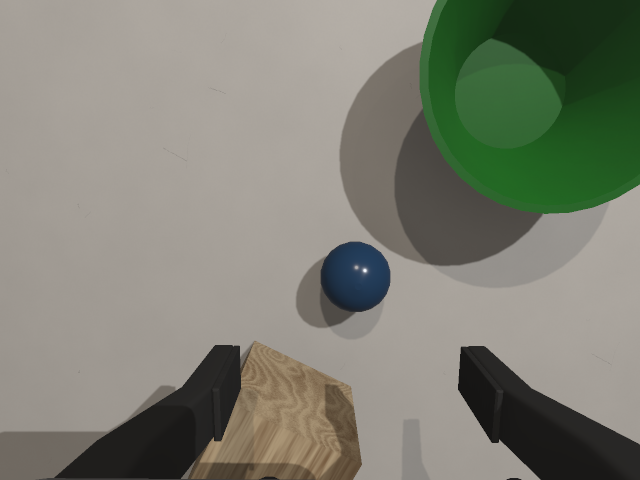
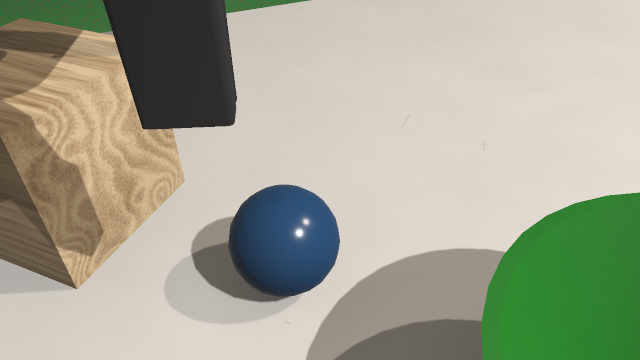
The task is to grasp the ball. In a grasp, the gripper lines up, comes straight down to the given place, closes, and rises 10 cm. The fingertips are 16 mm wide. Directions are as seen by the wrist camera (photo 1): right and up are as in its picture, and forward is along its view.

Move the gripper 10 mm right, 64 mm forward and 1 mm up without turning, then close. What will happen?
A finger catches its edge, and pushes it aside.

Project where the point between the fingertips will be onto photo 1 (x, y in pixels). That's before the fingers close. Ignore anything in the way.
(360, 322)

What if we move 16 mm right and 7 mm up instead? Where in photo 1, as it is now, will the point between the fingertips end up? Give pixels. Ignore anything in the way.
(396, 347)
